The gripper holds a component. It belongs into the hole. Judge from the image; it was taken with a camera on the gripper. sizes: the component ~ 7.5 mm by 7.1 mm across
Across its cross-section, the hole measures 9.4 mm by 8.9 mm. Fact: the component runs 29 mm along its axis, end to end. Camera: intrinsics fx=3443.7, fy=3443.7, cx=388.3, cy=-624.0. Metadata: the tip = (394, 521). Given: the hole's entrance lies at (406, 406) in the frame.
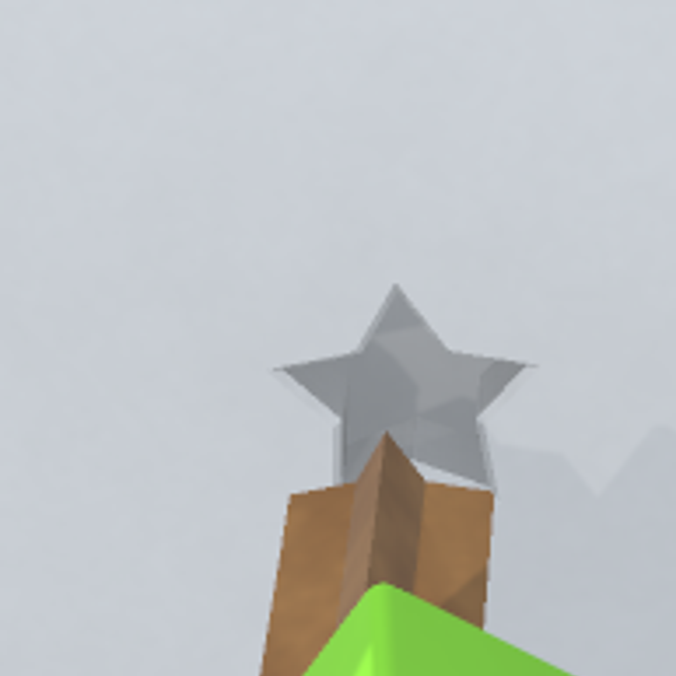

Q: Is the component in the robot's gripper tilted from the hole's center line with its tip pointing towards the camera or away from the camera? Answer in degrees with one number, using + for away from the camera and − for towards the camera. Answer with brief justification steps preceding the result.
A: If it were straight, the component would be seen about 38° from end-on
It's seen about 38° from end-on
Its rear end leans 38 - 38 = 0°
So: 0
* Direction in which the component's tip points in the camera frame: [0.08, -0.34, 0.94]
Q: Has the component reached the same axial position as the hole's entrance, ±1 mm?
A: No
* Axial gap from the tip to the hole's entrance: 6.7 mm
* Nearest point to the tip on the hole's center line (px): (392, 519)
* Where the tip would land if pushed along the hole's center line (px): (408, 408)
